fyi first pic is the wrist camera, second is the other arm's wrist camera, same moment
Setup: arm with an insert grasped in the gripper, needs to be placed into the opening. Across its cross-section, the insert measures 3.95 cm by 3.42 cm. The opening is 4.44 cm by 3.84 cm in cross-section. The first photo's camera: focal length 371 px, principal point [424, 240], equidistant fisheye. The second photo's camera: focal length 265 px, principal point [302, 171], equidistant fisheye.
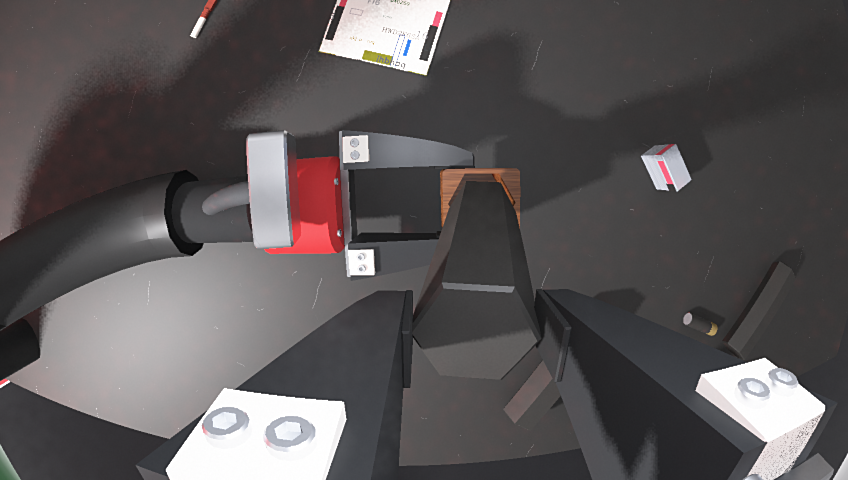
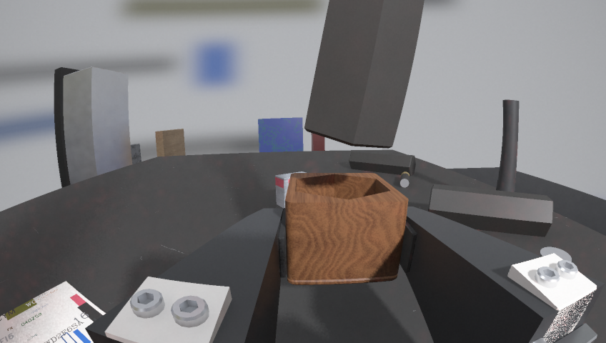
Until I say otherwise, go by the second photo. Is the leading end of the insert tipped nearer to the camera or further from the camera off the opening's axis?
further

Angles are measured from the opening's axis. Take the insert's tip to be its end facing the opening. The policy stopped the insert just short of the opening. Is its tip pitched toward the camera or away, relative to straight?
Its tip is pitched away from the camera.

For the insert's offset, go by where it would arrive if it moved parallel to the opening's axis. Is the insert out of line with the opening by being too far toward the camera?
Yes

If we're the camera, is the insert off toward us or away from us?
toward us

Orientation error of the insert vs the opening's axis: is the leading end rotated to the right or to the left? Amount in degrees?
left, 12°

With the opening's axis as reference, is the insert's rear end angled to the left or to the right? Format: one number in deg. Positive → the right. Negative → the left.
12

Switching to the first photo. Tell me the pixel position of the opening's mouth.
[482, 203]

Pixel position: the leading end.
[482, 209]

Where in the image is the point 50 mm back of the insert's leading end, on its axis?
[480, 241]

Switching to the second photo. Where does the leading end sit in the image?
[346, 134]

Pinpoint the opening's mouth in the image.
[340, 184]

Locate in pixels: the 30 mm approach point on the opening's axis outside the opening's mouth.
[341, 114]

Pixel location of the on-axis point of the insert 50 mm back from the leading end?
[371, 15]

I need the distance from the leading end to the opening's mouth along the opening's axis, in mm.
22 mm

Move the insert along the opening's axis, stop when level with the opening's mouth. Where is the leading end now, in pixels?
[344, 186]

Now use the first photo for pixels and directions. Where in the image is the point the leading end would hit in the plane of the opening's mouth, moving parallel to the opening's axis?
[477, 205]
